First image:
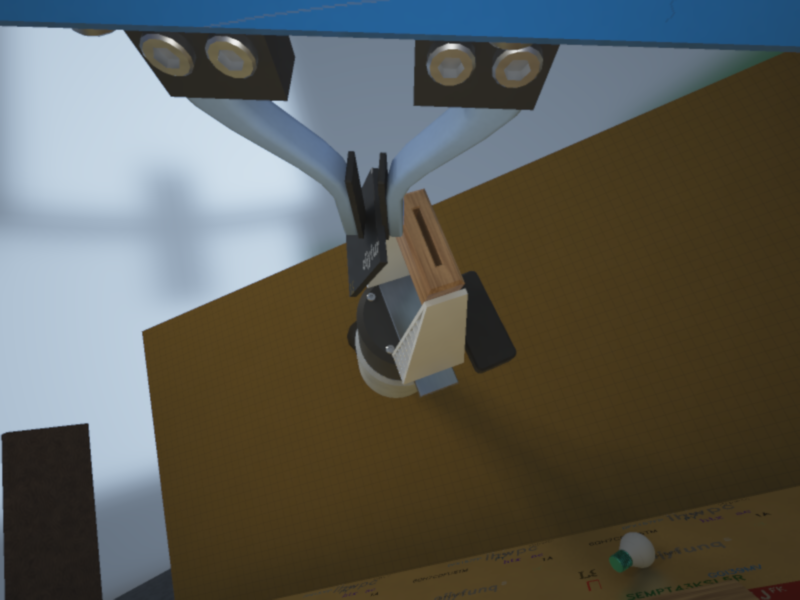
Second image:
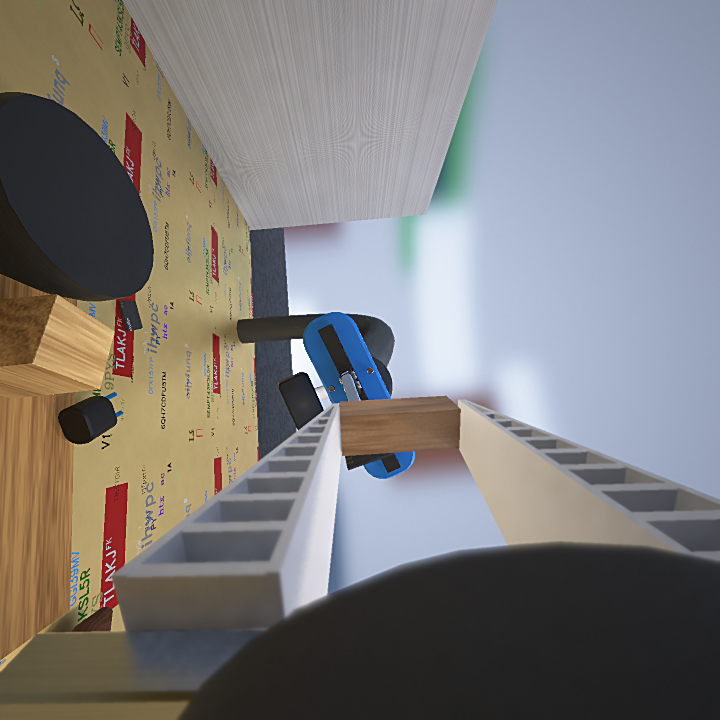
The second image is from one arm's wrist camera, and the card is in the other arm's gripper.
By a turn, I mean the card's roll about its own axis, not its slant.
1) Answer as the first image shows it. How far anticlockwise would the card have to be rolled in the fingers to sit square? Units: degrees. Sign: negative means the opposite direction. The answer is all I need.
-9
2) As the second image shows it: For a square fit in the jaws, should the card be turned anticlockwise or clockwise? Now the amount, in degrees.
9° anticlockwise
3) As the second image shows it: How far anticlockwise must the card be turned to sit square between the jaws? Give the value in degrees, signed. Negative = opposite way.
9
